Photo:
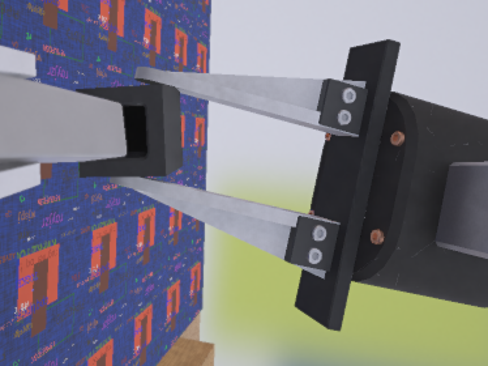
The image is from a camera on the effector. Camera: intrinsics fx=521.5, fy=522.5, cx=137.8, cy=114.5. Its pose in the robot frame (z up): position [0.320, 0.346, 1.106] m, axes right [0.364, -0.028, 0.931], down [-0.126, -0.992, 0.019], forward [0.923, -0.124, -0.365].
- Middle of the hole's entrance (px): (119, 131)
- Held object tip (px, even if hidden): (100, 132)
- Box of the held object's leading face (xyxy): [75, 104, 126, 160]
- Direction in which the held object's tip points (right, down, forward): [0.32, 0.07, 0.94]
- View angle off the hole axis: 17°
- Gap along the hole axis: 12 mm
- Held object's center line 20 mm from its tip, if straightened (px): (74, 135)
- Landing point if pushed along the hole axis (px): (112, 130)
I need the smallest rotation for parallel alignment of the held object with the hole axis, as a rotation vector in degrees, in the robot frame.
[1, 4, 4]
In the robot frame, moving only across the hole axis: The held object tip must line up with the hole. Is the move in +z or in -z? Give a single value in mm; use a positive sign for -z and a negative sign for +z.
-2
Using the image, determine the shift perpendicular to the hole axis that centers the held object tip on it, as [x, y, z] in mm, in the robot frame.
[0.2, -0.3, 2.2]
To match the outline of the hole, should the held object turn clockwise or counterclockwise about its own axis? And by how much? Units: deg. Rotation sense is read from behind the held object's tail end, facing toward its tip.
6° clockwise
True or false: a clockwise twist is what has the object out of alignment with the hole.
False
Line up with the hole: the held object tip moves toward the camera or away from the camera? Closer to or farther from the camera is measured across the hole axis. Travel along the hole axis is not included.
Toward
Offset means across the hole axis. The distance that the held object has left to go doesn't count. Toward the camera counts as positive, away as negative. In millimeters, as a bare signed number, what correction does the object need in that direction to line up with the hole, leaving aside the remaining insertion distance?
2
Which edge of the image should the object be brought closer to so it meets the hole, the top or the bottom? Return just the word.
bottom
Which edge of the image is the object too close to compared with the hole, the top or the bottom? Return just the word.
top
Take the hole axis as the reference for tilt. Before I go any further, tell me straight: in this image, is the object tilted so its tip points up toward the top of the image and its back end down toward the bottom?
No
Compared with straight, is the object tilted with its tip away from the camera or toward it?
It's tilted with its tip toward the camera.
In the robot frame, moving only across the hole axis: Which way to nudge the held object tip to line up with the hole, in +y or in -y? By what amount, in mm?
0 mm
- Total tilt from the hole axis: 6°
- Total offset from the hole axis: 2 mm
